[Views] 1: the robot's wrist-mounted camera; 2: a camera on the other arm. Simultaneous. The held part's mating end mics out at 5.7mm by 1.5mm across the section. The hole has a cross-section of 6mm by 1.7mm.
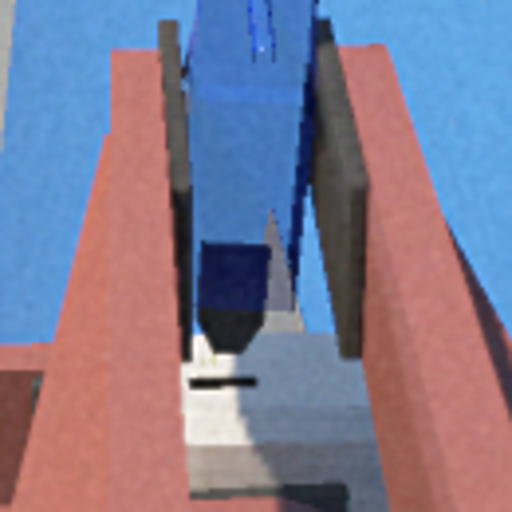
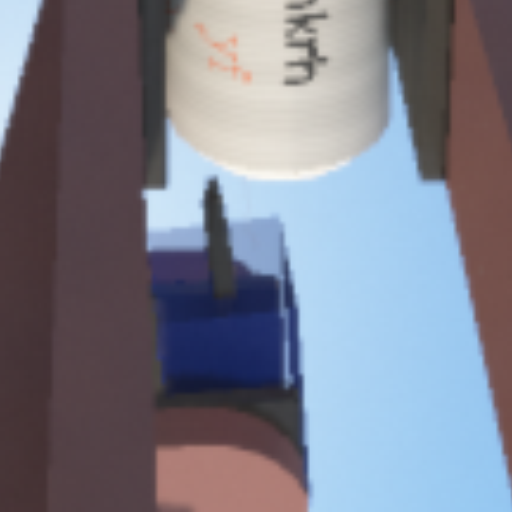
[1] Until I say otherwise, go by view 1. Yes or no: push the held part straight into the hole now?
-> No. Swing the held part's tail end 3.8° to the left and 4.3° toward the viewer, pivoting on its tip. Move the held part 2.5 mm away from the viewer. Then slide it straight in.
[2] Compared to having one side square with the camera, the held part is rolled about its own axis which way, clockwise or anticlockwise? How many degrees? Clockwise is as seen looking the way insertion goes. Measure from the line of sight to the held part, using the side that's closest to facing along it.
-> Anticlockwise, 4.5°
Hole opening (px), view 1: [223, 382]
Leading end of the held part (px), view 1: [226, 352]
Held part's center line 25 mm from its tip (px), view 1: [250, 79]
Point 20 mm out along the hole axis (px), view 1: [224, 182]
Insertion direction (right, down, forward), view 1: [0.01, 0.90, 0.44]
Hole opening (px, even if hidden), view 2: [252, 124]
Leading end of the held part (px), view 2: [213, 188]
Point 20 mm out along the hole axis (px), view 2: [251, 368]
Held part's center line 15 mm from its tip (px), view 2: [228, 357]
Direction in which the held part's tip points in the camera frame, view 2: [-0.08, -0.87, -0.48]
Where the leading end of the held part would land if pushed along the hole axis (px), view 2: [213, 124]
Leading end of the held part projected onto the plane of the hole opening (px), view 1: [226, 401]
